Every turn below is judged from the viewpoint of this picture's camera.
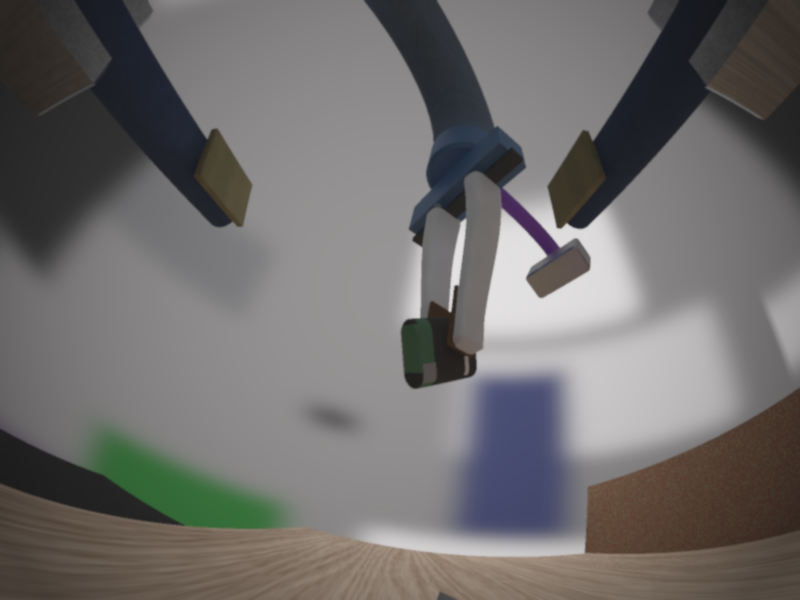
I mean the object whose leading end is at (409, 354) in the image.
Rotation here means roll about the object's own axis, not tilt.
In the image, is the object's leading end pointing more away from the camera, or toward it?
Toward

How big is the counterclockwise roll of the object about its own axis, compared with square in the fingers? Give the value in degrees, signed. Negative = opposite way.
-17

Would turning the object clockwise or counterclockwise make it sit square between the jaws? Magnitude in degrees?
Counterclockwise, 17°
